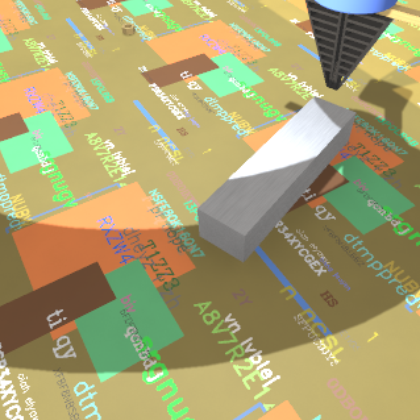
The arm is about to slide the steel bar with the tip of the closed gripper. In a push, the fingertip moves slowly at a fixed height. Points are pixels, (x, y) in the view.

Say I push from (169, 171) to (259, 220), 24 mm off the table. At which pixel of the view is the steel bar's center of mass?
(283, 170)

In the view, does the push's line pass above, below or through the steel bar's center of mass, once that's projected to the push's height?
Below it

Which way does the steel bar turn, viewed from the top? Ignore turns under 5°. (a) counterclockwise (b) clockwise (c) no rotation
a
